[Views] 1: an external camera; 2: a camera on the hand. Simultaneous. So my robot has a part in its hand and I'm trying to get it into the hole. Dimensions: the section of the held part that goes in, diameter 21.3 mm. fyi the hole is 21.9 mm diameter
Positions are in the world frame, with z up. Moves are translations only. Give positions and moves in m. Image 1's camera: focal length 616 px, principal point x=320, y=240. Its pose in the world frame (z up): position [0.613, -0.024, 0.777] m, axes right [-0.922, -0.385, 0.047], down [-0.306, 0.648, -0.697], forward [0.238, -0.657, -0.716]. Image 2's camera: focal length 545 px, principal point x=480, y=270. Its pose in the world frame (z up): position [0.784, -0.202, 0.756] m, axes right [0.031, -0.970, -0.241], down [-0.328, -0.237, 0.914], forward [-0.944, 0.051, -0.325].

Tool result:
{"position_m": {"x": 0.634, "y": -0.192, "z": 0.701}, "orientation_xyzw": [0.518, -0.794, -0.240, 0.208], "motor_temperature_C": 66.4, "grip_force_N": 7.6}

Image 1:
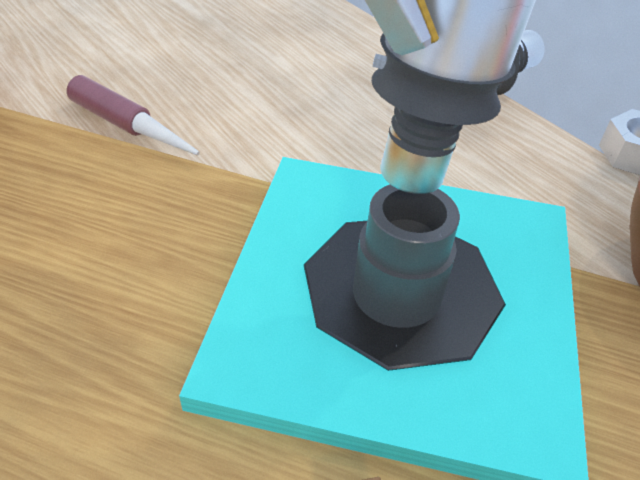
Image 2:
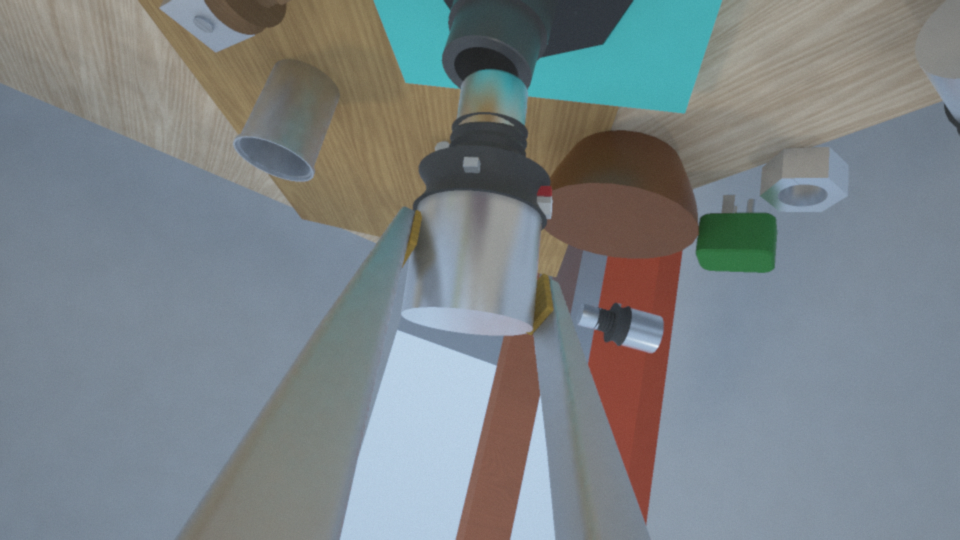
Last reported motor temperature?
66.4 C
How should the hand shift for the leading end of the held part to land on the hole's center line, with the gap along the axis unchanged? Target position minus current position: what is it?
{"x": -0.004, "y": 0.005, "z": 0.000}
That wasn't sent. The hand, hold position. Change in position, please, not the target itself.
{"x": 0.000, "y": 0.000, "z": 0.000}
